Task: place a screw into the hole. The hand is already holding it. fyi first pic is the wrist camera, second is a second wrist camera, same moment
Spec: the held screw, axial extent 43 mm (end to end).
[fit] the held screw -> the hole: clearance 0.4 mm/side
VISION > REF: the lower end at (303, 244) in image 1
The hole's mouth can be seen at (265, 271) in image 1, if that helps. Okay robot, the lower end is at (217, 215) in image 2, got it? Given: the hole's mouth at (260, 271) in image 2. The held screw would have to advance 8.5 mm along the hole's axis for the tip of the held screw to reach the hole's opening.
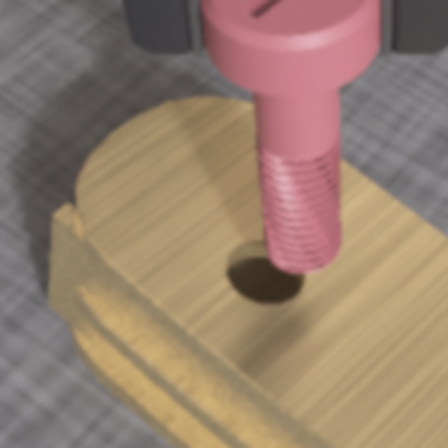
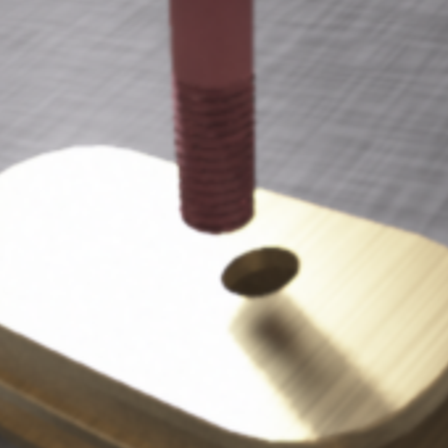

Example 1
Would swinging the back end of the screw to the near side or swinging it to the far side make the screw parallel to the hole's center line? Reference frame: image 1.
Far side
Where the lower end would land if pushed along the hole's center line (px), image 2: (232, 268)
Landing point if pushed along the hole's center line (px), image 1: (292, 284)
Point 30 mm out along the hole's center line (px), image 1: (304, 115)
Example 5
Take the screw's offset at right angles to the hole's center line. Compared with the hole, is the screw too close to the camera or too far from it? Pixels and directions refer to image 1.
Too close
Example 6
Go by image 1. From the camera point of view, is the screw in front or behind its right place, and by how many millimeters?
In front, 1.0 mm
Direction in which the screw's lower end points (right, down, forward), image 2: [0.00, 0.91, 0.41]
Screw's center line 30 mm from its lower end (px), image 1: (294, 73)
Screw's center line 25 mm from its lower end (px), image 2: (212, 36)
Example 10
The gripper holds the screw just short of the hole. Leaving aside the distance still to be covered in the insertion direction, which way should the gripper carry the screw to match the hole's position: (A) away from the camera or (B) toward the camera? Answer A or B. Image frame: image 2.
B
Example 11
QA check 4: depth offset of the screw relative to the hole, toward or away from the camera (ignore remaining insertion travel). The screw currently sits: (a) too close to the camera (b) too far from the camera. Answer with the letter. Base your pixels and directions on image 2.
b
